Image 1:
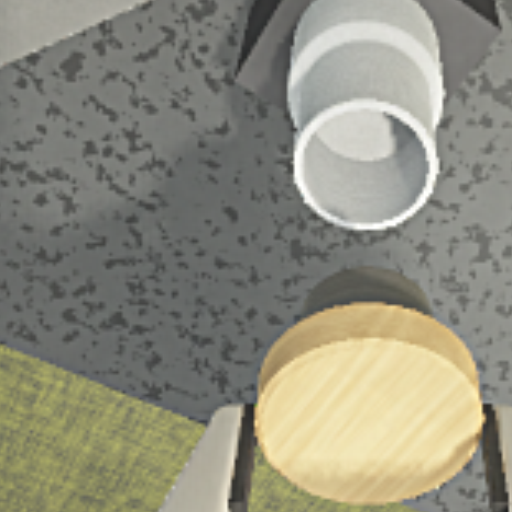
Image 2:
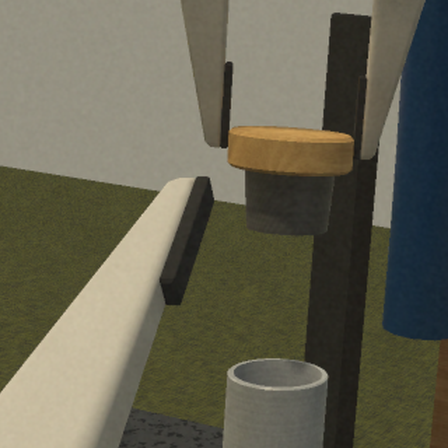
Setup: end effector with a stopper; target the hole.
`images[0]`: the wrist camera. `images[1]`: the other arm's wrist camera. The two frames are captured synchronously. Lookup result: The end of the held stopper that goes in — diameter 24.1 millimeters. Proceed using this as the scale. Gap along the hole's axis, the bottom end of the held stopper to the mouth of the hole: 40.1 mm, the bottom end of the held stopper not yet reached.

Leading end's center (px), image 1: (367, 321)
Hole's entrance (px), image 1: (365, 169)
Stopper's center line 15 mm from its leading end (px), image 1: (368, 380)
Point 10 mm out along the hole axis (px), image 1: (365, 196)
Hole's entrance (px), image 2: (278, 372)
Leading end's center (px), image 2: (287, 228)
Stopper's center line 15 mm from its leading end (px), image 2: (290, 174)
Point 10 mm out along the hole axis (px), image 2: (280, 338)
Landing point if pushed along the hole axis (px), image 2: (276, 366)
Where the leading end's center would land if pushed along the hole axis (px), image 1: (367, 196)
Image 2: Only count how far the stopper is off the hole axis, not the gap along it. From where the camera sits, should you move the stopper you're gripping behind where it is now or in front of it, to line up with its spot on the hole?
In front
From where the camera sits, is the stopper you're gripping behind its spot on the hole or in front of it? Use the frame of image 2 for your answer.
Behind
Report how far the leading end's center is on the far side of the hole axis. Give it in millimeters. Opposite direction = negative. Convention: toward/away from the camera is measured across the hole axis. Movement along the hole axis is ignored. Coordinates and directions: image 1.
6.0
